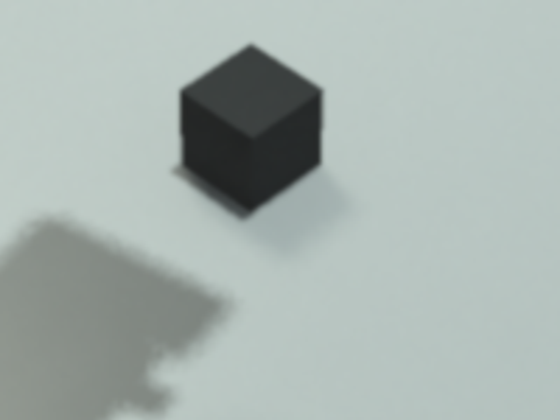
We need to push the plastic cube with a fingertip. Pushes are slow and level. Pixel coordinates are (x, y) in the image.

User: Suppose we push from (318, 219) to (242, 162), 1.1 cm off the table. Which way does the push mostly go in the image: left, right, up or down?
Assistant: left

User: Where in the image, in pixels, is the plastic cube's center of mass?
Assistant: (251, 127)

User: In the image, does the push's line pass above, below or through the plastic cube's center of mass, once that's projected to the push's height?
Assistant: Below it

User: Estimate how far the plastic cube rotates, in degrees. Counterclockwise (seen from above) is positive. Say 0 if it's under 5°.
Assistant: -46
